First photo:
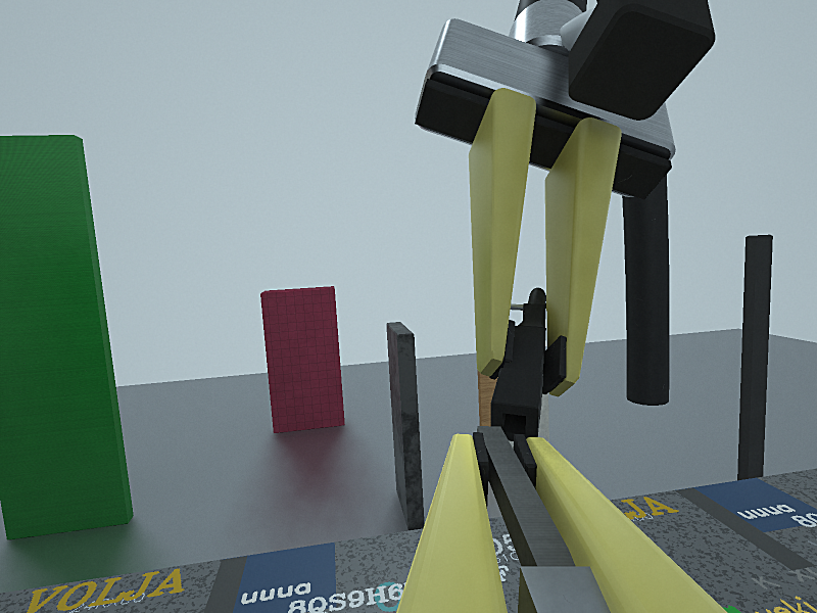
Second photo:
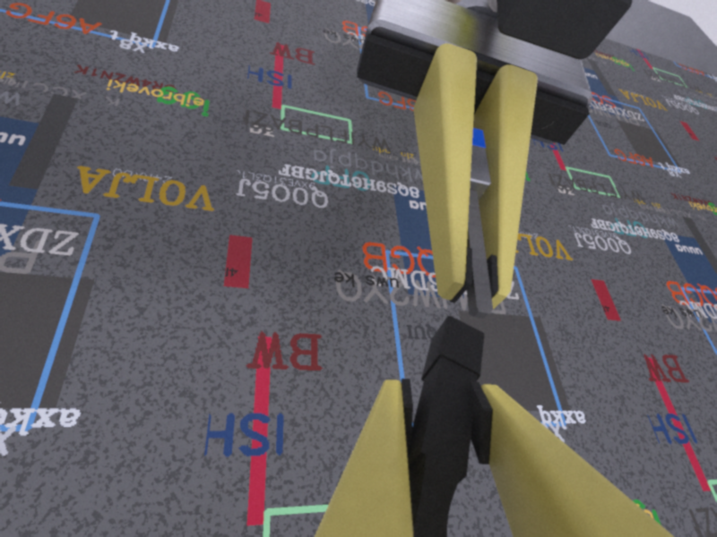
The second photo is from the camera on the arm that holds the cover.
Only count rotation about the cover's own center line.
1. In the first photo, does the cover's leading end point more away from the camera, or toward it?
toward
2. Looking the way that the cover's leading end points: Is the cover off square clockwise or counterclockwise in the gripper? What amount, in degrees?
clockwise, 21.9°
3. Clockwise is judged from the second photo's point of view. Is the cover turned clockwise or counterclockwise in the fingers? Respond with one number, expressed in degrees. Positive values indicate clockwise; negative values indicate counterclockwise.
21.9
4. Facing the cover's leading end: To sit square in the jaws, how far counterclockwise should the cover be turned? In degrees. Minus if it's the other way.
-21.9
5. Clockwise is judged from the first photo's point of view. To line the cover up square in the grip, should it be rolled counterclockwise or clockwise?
clockwise
